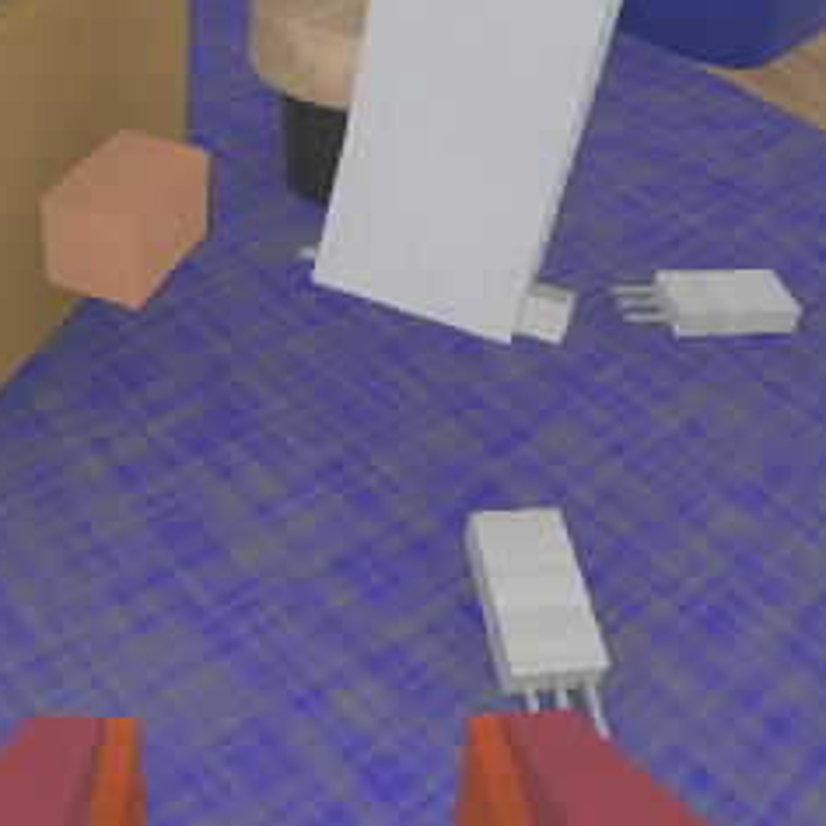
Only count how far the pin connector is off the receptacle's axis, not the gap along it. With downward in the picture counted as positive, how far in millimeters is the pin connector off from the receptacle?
-2 mm
